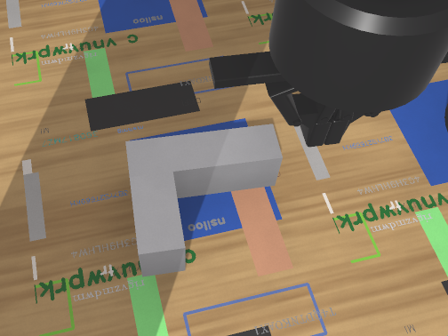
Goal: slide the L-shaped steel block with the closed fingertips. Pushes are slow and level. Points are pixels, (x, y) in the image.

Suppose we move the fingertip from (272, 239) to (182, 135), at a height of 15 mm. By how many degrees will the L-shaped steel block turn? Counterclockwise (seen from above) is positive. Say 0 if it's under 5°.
44
